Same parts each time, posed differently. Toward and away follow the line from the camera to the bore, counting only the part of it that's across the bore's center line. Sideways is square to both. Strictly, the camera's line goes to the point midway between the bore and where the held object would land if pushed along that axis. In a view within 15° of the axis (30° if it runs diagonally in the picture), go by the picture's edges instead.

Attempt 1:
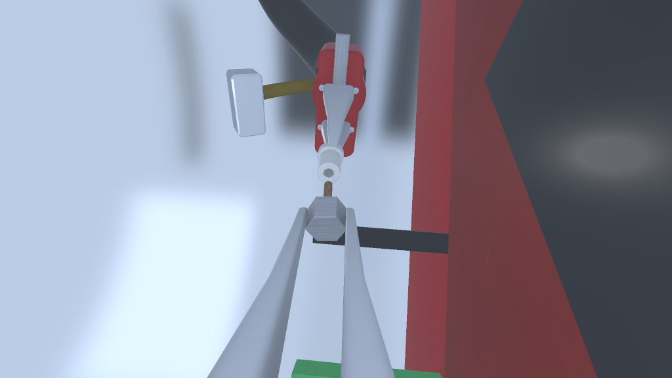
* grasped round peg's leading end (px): (328, 184)
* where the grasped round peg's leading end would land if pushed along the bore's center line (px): (329, 178)

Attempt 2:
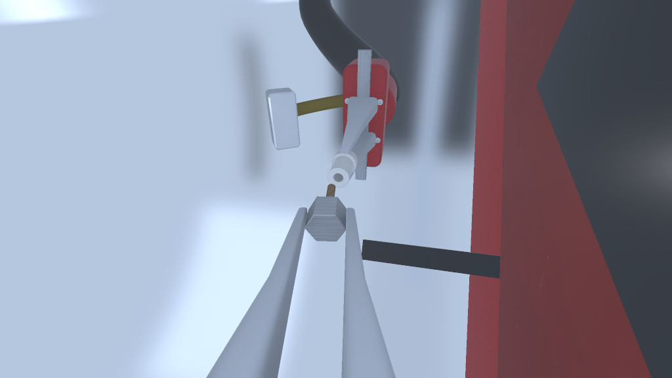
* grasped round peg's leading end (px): (331, 187)
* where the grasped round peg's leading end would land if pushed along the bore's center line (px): (336, 176)

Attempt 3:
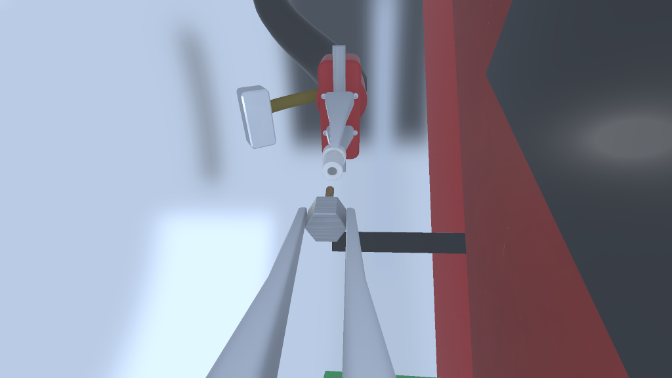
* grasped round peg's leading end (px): (330, 189)
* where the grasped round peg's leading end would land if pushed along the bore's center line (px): (332, 171)

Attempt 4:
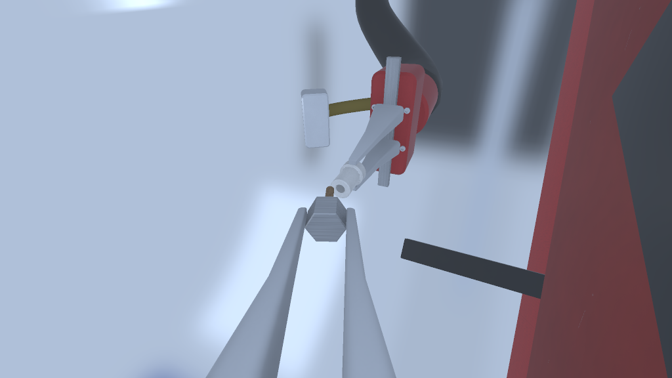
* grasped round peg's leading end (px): (330, 189)
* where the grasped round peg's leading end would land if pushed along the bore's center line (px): (339, 178)

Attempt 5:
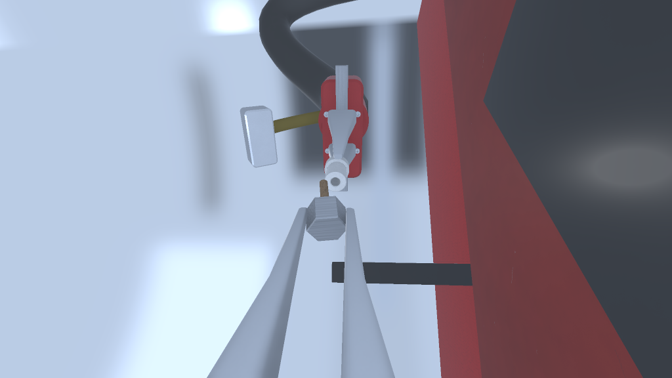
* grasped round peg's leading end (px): (323, 182)
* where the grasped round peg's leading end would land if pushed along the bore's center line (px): (325, 173)
